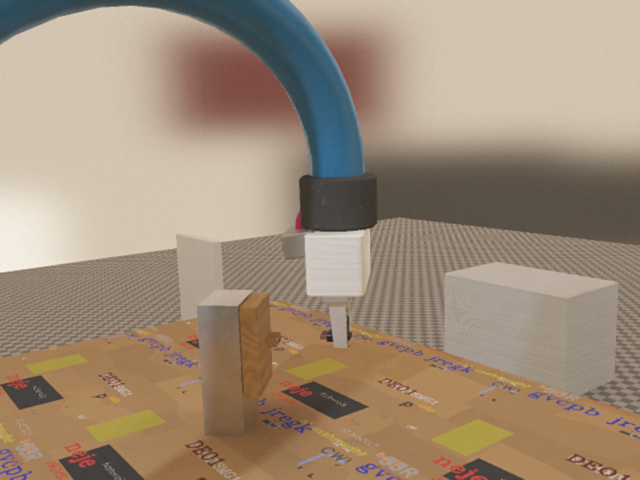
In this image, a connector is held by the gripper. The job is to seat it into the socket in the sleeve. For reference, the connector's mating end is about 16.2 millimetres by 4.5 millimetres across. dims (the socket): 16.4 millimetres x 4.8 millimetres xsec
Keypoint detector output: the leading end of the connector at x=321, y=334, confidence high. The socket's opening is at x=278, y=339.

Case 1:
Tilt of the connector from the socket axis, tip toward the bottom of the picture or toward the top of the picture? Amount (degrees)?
Up, 2°
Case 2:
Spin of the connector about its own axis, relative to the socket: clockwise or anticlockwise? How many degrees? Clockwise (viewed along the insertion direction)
Hard to tell from this view: probably between 6° clockwise and 24° anticlockwise. A closer look or another angle would help.
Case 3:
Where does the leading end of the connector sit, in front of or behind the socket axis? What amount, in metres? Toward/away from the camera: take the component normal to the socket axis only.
Unclear from this view: somewhere between 0.0010 m in front and 0.0210 m behind. I'd look again from closer, or from another side.
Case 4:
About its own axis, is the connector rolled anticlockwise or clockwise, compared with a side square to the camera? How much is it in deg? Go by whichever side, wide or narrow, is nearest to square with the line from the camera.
Can't tell exactly from this view: somewhere between 5° clockwise and 24° anticlockwise. I'd look again from closer, or from another side.
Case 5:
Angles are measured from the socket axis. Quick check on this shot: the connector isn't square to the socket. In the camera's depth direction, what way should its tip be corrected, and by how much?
Toward the camera, 7°
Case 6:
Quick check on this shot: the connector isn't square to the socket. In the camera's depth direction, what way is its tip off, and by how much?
Away from the camera, 7°
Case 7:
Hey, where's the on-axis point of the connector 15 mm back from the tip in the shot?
x=336, y=335
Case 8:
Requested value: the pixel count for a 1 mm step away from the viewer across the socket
0.2
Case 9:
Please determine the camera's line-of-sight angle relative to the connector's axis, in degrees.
76°
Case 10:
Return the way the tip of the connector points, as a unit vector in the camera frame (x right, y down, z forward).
[-0.97, -0.01, 0.25]
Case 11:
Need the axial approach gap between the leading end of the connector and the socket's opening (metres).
0.0431 m
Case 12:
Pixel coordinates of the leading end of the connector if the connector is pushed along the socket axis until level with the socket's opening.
x=279, y=334
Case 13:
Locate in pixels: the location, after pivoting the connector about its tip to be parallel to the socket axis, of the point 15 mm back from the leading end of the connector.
x=336, y=334
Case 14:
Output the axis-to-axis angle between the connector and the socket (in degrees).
7°
